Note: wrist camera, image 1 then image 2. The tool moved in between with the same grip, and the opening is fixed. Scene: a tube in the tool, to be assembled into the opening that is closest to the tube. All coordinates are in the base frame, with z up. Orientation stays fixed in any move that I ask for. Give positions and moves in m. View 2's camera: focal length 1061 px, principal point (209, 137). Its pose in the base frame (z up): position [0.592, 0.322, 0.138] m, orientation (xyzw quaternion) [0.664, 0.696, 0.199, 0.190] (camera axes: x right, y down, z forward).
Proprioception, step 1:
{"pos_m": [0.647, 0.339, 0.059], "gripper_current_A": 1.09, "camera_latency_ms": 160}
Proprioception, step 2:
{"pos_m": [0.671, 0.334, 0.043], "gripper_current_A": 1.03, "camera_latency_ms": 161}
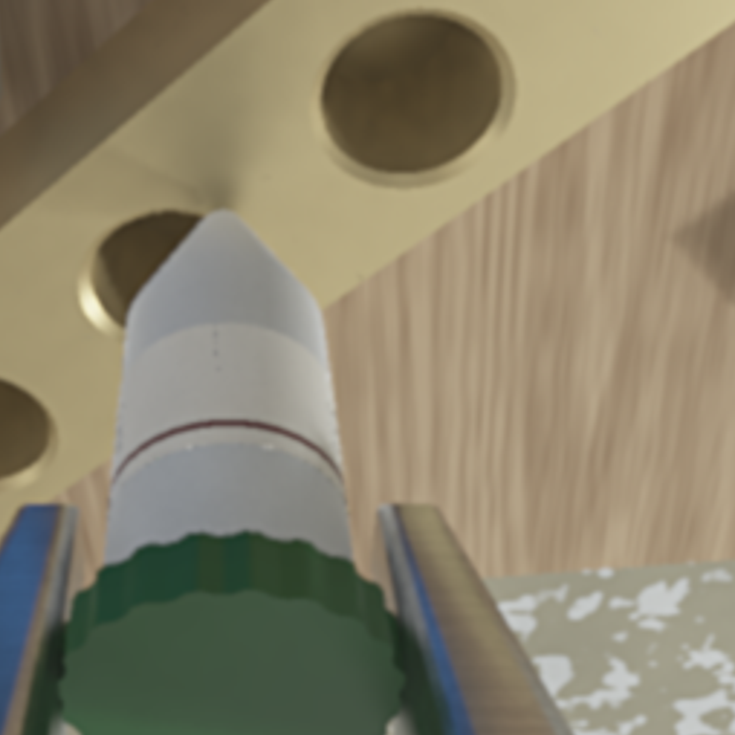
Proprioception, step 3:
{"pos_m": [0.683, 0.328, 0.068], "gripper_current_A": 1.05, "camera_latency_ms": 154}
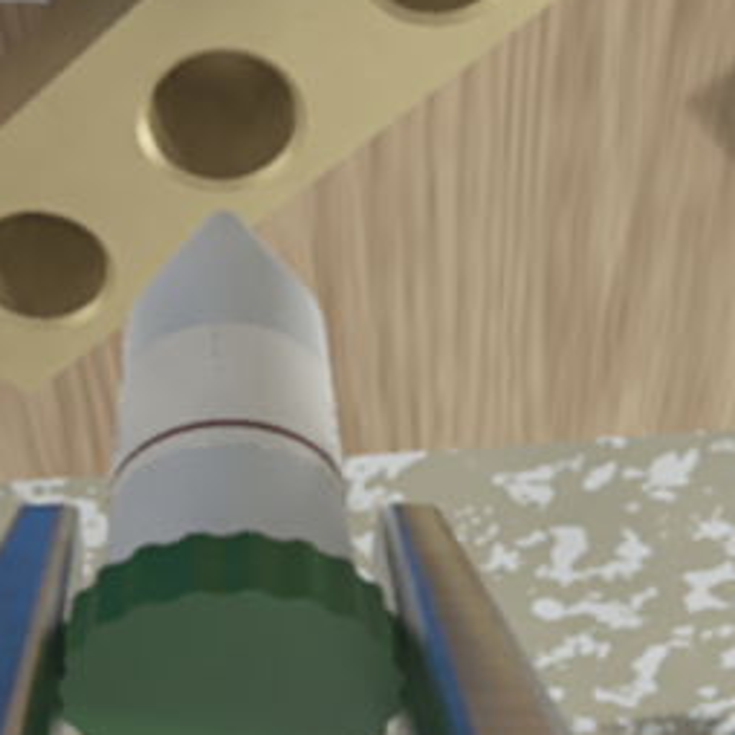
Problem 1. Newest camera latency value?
154 ms
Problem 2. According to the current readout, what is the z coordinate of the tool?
0.068 m
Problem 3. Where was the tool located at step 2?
[0.671, 0.334, 0.043]
